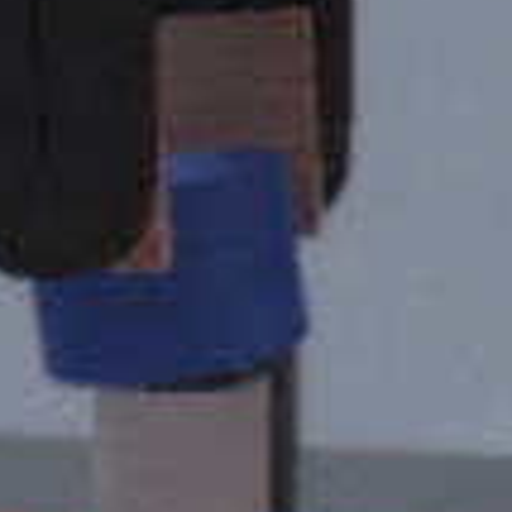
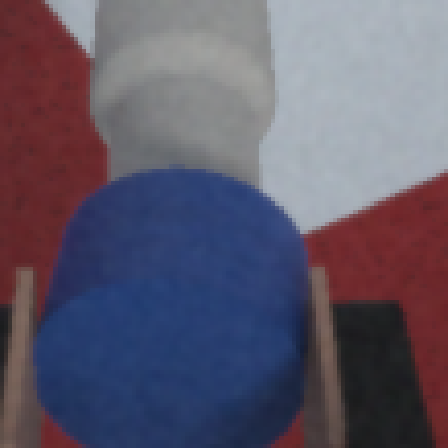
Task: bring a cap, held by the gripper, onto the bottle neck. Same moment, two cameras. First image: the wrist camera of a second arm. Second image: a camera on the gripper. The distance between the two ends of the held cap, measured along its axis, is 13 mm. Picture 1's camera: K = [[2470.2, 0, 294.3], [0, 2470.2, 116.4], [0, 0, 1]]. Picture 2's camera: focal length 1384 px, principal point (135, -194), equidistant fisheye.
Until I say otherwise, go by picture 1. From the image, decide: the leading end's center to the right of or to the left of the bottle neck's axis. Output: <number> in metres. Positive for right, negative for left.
0.000
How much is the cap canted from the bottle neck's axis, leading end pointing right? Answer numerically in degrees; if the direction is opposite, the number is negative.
9
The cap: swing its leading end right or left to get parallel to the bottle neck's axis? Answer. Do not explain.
Left
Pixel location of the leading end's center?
(178, 353)
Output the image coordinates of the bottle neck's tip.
(181, 376)
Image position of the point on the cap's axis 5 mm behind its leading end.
(167, 285)
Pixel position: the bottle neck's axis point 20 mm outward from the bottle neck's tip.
(182, 97)
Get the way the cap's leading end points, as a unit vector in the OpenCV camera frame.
[0.15, 0.98, 0.10]
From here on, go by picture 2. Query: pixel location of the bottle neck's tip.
(185, 251)
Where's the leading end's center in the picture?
(184, 265)
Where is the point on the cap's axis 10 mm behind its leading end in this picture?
(171, 352)
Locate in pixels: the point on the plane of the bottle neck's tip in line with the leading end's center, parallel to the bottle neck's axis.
(183, 250)
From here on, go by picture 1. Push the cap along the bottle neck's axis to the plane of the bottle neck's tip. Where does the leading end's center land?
(178, 376)
